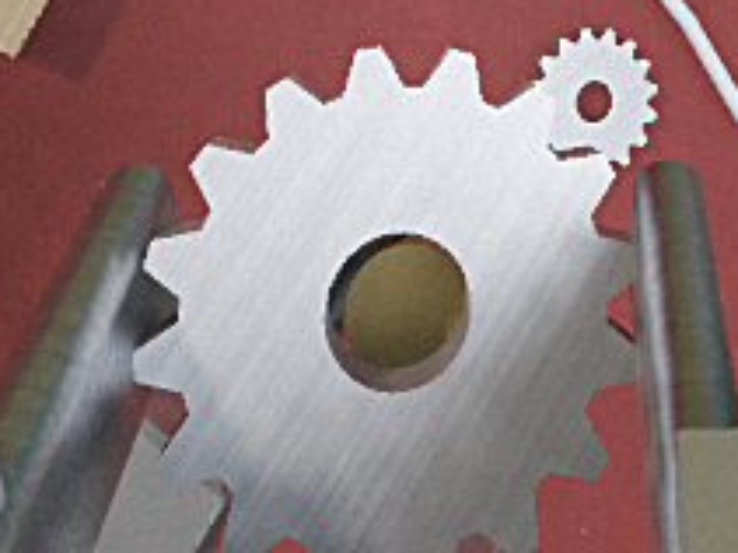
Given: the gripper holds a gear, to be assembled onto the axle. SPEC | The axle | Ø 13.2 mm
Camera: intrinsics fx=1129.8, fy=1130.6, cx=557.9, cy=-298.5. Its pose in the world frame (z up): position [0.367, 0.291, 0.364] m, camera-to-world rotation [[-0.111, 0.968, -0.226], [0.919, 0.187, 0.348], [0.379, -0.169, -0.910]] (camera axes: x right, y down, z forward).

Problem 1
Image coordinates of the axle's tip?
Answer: (407, 314)
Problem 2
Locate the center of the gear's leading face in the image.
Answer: (397, 291)
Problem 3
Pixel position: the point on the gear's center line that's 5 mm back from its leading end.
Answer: (398, 304)
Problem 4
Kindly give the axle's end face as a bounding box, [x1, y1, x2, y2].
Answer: [343, 244, 470, 387]
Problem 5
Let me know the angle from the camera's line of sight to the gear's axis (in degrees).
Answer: 13
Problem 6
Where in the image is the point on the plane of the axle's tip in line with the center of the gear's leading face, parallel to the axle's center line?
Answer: (407, 282)
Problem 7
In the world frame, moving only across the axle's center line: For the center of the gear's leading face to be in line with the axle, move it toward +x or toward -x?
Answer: +x
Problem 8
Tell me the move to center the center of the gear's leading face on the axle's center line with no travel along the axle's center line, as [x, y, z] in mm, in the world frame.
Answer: [2.9, 0.2, 0.5]
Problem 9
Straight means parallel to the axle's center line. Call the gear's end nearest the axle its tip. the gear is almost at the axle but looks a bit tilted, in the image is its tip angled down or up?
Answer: its tip is angled up.
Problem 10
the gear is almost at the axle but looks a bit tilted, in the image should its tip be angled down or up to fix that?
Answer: its tip should be angled down.
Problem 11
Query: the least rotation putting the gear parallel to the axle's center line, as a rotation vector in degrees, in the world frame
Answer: [9, -5, -1]
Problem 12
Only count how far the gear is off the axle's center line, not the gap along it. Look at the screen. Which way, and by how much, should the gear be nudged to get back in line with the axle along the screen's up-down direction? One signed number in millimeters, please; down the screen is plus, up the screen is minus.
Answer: +2.9 mm
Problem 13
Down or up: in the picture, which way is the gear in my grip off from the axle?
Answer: up
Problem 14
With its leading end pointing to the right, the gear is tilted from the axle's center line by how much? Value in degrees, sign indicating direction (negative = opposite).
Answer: -9
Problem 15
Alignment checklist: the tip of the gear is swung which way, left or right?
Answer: left
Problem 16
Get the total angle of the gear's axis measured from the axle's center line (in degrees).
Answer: 11
